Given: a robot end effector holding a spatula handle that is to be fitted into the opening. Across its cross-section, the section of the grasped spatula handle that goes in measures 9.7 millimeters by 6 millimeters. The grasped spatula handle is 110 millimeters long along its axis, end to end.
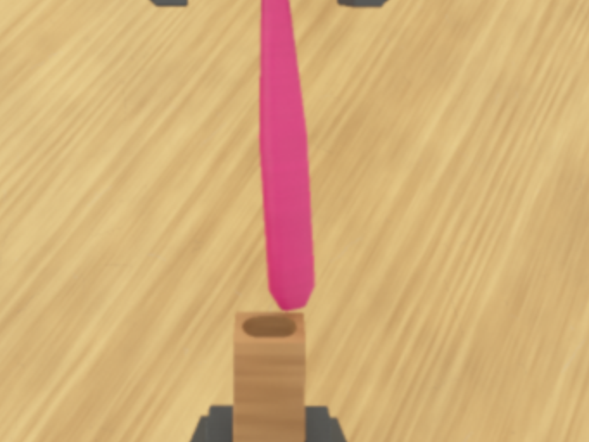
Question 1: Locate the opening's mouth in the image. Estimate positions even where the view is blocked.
[269, 326]
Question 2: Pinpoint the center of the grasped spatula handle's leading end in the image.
[292, 305]
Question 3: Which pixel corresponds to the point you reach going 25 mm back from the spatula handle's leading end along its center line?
[285, 185]
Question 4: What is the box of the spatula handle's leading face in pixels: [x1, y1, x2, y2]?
[278, 299, 306, 311]
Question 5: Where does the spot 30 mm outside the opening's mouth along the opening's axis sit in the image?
[270, 179]
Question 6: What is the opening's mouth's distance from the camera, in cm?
14.5 cm
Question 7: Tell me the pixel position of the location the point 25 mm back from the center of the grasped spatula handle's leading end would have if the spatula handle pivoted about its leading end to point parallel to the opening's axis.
[294, 186]
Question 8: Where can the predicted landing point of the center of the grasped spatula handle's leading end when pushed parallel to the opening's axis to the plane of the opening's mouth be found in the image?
[292, 312]
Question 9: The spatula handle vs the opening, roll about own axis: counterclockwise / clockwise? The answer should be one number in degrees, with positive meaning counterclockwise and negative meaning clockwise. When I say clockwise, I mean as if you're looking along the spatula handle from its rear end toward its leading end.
+18
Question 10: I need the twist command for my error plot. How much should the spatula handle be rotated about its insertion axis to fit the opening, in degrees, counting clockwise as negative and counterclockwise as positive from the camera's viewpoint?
-18°
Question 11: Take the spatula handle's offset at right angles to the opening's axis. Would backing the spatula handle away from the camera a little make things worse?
Yes
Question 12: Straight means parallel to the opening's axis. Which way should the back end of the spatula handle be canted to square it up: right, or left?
It should be canted right.
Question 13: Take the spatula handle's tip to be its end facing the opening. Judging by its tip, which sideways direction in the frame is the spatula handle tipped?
Right
